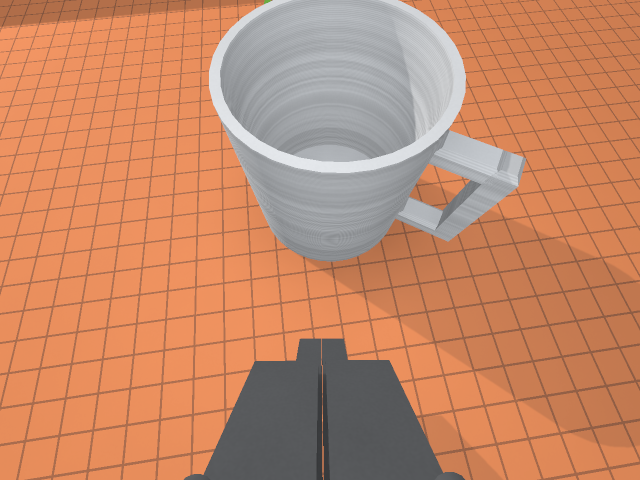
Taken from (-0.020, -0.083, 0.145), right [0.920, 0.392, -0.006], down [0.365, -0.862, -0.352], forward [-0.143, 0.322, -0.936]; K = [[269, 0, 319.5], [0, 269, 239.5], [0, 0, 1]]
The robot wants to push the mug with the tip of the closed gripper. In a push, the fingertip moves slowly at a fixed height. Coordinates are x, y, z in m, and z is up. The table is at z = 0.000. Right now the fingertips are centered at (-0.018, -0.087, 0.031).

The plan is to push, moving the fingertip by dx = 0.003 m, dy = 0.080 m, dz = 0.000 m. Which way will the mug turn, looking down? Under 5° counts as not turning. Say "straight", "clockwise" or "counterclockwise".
counterclockwise
